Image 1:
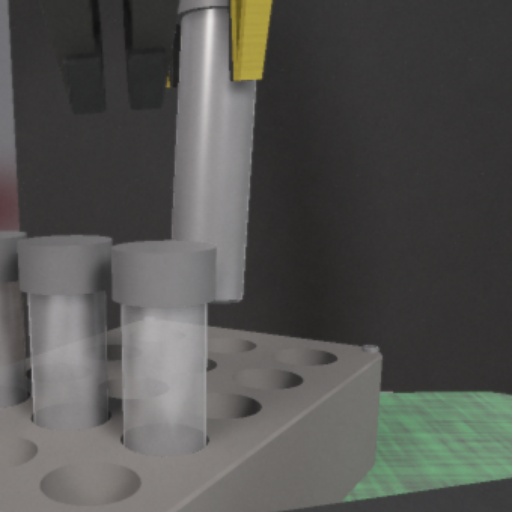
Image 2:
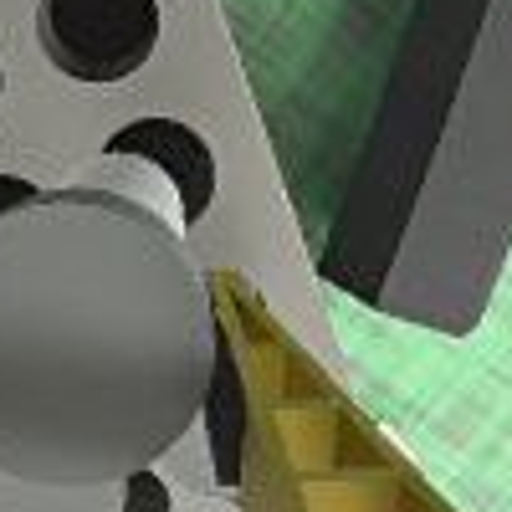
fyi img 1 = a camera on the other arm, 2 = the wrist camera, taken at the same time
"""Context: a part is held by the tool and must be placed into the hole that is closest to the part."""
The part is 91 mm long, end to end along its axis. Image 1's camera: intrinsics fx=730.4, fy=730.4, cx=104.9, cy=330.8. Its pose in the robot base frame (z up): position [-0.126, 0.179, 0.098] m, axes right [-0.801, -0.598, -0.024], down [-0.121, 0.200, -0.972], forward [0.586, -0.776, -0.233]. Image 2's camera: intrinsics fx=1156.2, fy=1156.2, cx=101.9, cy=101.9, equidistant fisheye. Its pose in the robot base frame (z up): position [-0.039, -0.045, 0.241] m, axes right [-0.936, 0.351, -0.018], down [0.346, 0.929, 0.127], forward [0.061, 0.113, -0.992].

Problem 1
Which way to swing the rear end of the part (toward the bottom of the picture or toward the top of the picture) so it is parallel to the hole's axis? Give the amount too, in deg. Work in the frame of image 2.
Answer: 6° down
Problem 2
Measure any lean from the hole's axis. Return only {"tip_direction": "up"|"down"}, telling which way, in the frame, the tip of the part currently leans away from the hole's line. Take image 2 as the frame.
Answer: {"tip_direction": "down"}
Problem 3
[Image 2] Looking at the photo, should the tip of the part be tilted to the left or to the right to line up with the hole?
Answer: To the left.
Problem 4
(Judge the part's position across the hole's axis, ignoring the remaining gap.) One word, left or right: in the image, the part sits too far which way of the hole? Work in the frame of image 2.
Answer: left
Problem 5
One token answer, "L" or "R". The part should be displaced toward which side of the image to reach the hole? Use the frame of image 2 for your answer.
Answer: R
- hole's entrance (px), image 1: (221, 405)
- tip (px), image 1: (205, 299)
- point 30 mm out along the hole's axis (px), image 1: (223, 305)
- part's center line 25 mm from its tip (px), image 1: (210, 212)
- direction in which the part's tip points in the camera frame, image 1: [-0.04, 0.99, 0.14]
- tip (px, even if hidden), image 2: (117, 216)
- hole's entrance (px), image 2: (155, 177)
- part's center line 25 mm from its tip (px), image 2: (108, 239)
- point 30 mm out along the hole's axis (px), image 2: (160, 212)
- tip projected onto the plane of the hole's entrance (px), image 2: (118, 180)
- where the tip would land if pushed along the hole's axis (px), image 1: (204, 399)
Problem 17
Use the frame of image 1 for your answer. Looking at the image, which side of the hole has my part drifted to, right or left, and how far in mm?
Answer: Left, 5.1 mm
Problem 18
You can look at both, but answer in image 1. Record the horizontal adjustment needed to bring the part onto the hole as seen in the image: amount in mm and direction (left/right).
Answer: 5.1 mm right
